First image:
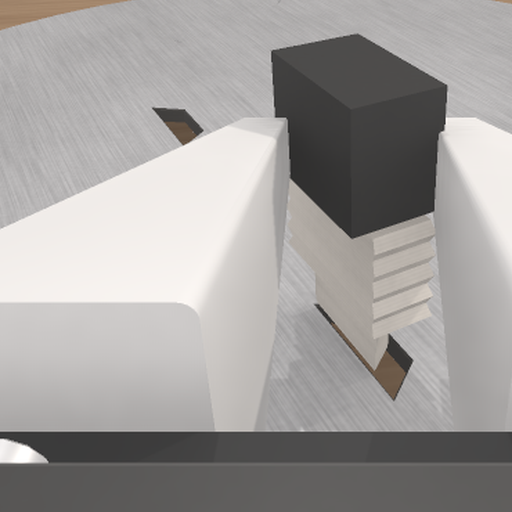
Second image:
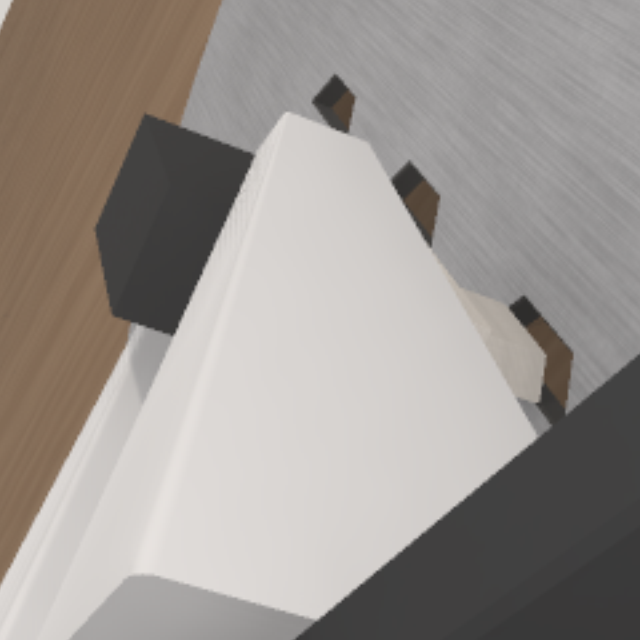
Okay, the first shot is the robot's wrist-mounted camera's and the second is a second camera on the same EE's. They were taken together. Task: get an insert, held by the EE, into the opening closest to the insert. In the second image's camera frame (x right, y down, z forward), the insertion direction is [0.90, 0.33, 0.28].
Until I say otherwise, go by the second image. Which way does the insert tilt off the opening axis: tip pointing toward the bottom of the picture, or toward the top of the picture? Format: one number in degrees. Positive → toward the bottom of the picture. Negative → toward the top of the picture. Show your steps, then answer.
Tip at [517, 345]
30 mm back along its center line: [195, 231]
If it were straight, that would be at [195, 231]
The difference has a component of 0.1 px toward the top of the picture
At about 12.69 px/mm, that's 0.1 / 12.69 = 0.0 mm
Its rear end leans asin(0.0 / 30) = 0° that way
Answer: 0
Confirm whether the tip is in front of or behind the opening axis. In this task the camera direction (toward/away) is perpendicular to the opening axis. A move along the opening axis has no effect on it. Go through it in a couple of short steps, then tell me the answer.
The second image: tip at [517, 345], opening at [532, 351]
The first image: tip at [355, 330], opening at [369, 340]
Let g be the gap along the axis, d the offset away from the second image's camera, and s the offset downward in the second image
s ≈ 0.0 mm
In the second image it looks 1.3 mm out along the axis: 0.87 g + 0.49 d = 1.3
In the first image it looks -1.8 mm across the axis (right is positive): -0.75 d - 0.66 s = -1.8
Solving: g = 0.1 mm, d = 2.4 mm
Answer: behind
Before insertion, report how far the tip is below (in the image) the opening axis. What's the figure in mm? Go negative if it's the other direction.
0.0
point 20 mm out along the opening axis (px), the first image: [371, 205]
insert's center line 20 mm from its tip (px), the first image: [355, 196]
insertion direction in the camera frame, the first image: [0.00, 0.86, 0.50]
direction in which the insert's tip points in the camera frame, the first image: [0.00, 0.86, 0.50]
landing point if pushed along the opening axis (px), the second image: [518, 346]
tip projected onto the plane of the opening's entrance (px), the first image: [355, 331]
